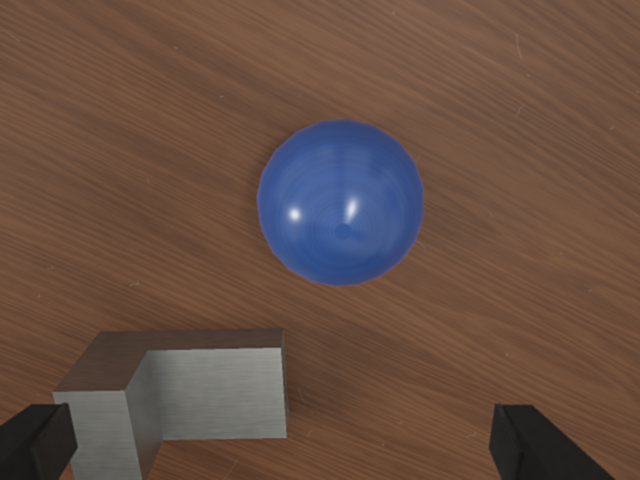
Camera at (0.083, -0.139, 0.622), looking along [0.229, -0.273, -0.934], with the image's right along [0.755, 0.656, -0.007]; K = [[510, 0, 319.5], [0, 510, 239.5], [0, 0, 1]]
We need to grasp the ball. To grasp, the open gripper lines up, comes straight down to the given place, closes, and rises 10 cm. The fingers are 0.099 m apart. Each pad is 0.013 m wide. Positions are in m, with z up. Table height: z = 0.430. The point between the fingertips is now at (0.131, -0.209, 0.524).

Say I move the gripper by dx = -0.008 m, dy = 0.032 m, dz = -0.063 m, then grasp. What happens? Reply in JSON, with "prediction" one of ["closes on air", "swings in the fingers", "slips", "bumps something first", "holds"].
{"prediction": "holds"}

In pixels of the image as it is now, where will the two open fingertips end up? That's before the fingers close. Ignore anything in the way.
(190, 221) and (487, 221)

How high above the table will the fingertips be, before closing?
0.031 m
